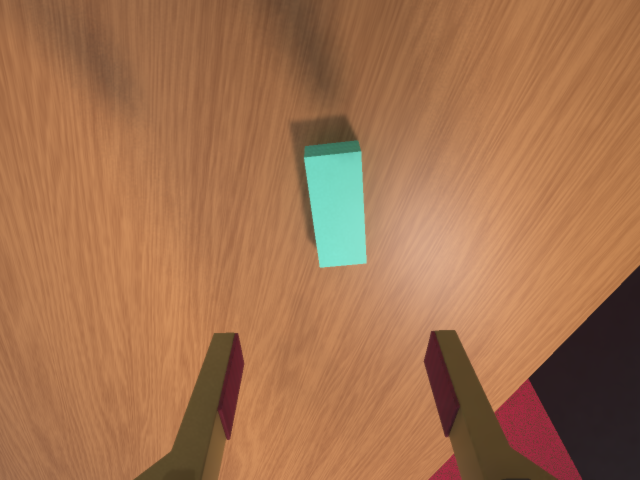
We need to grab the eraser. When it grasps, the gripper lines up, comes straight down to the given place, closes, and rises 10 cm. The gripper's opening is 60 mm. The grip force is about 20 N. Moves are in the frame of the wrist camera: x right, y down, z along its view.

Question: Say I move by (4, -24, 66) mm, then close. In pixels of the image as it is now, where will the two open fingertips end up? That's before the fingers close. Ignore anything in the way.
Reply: (278, 261) and (397, 260)

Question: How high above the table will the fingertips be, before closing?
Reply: 5 mm

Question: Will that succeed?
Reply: Yes
